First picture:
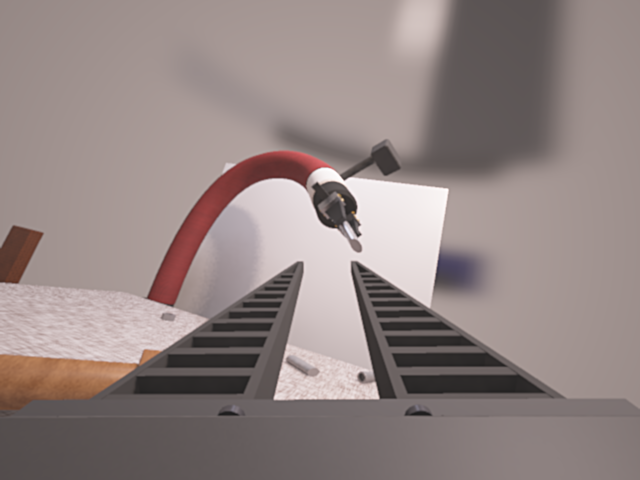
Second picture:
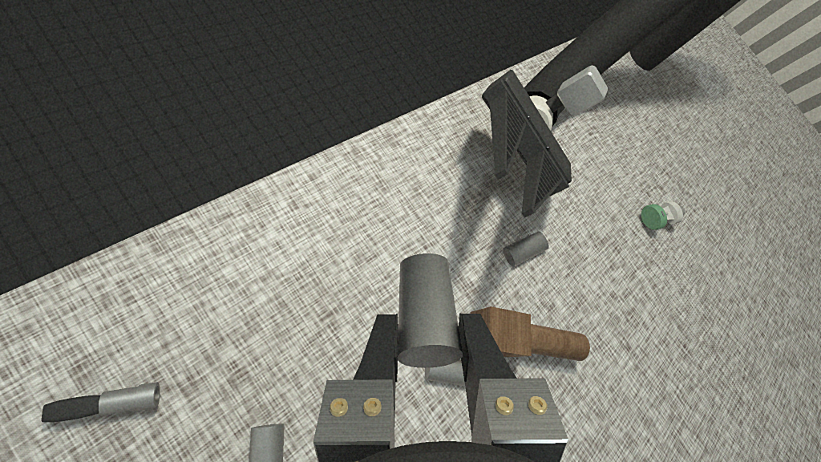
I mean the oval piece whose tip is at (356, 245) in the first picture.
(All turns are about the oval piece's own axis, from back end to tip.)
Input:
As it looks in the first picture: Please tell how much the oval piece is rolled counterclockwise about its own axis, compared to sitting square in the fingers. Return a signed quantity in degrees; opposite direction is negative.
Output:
-5
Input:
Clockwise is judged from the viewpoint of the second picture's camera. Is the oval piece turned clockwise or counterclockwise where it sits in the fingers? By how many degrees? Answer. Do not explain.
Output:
Counterclockwise, 5°
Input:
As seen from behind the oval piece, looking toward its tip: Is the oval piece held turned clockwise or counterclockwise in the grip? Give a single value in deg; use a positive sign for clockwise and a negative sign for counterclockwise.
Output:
-5
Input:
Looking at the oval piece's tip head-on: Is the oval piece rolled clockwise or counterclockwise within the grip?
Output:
Clockwise
